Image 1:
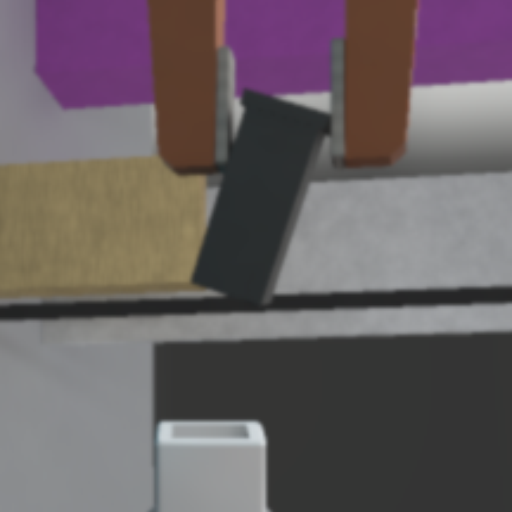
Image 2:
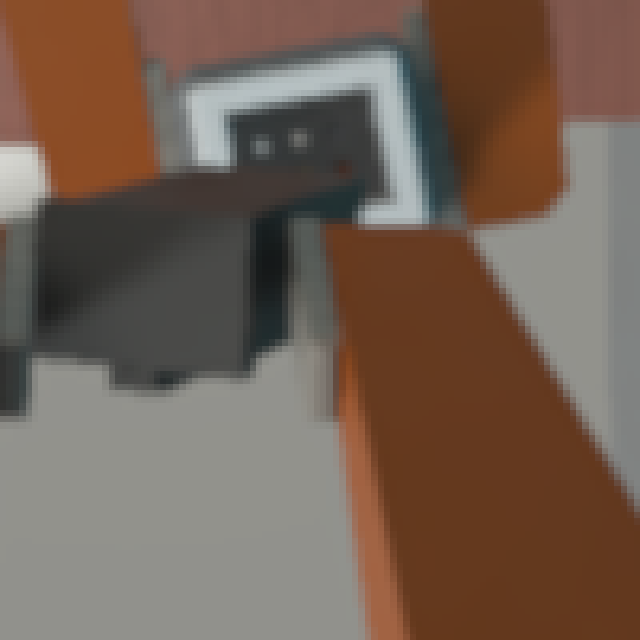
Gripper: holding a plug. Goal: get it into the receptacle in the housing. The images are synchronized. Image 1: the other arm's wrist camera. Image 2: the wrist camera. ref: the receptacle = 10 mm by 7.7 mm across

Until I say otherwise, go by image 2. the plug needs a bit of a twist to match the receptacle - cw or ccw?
ccw
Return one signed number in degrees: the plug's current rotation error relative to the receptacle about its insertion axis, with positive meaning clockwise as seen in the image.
14
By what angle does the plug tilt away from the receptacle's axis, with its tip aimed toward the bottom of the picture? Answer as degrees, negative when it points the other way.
-4
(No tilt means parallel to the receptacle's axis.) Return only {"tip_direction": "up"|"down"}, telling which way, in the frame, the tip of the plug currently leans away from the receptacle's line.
{"tip_direction": "up"}
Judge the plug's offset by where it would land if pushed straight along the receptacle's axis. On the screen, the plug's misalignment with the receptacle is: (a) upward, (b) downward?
(b) downward
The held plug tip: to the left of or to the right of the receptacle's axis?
left
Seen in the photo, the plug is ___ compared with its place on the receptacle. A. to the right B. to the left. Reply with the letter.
B
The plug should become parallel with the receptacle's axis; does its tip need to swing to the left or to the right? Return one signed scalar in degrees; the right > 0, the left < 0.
-17
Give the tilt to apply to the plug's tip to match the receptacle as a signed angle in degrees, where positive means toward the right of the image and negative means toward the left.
-17°
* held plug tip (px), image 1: (230, 294)
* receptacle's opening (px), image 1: (209, 431)
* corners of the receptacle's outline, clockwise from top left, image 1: (172, 424), (246, 424), (249, 438), (170, 438)
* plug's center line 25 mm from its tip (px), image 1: (290, 106)
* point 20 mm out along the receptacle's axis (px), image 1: (210, 278)
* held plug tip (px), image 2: (281, 234)
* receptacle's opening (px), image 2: (309, 157)
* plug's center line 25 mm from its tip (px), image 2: (138, 288)
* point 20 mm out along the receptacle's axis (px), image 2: (316, 164)
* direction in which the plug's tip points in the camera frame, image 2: [0.34, 0.02, 0.94]
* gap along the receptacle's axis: 18 mm
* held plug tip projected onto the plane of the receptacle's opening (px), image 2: (278, 221)
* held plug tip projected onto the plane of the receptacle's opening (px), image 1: (229, 425)
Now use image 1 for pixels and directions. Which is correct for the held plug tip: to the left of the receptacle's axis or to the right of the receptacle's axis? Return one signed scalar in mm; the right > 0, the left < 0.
3
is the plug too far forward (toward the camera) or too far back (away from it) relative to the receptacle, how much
too far back, 4 mm
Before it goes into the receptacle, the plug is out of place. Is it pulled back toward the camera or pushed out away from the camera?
Pushed out
